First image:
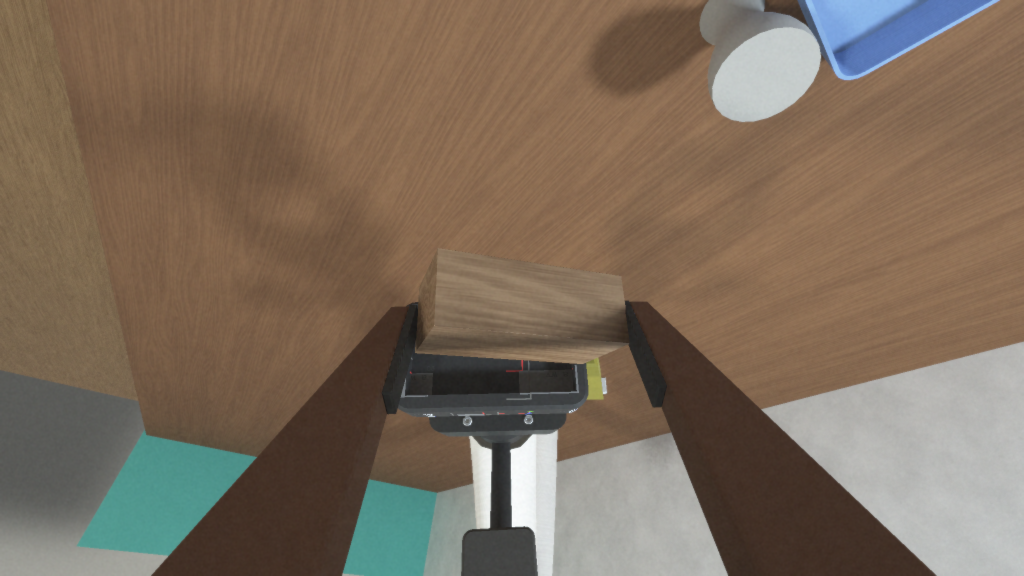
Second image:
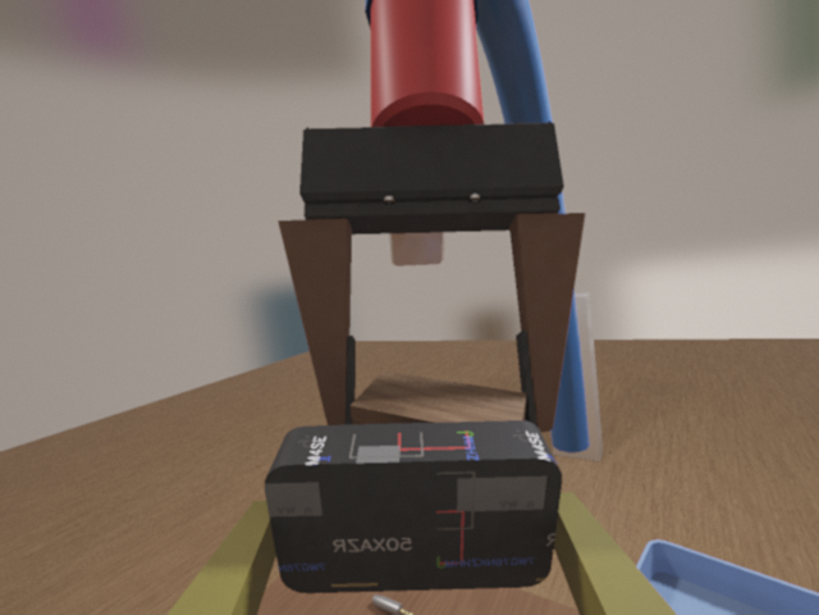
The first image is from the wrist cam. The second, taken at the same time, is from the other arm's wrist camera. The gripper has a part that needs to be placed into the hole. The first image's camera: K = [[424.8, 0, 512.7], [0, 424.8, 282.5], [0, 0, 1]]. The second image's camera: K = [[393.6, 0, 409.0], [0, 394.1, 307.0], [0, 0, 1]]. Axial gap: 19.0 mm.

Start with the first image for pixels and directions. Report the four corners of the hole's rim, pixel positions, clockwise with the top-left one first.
(409, 327), (571, 323), (576, 391), (404, 395)
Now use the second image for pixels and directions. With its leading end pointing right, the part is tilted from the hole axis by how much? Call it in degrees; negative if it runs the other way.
-21
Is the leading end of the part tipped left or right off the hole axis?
left
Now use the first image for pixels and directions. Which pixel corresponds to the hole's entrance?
(490, 358)
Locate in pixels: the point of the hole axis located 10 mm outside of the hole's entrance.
(489, 351)
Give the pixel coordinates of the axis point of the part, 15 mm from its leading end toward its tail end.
(521, 312)
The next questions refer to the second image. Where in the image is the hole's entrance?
(413, 475)
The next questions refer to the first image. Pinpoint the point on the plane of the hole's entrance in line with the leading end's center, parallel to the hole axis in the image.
(504, 342)
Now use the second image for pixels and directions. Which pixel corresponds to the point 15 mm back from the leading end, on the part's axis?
(440, 423)
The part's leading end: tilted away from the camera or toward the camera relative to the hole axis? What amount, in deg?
1 deg toward
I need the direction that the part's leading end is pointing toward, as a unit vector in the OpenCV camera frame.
[-0.35, 0.30, -0.89]
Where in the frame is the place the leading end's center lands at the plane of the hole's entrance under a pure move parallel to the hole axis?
(432, 491)
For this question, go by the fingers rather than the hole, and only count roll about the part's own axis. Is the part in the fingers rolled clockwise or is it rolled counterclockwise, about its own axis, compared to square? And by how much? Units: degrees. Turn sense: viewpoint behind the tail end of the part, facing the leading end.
0 deg
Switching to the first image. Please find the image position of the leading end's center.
(504, 327)
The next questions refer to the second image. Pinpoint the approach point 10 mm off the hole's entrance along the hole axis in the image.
(412, 451)
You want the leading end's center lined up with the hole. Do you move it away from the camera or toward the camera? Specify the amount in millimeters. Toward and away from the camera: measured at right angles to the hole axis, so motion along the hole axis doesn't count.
6.2 mm toward
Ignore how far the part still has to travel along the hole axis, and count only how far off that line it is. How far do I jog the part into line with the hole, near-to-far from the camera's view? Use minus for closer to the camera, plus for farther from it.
-6.2 mm
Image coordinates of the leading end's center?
(428, 448)
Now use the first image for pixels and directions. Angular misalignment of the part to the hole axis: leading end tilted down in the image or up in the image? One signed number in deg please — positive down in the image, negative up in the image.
1
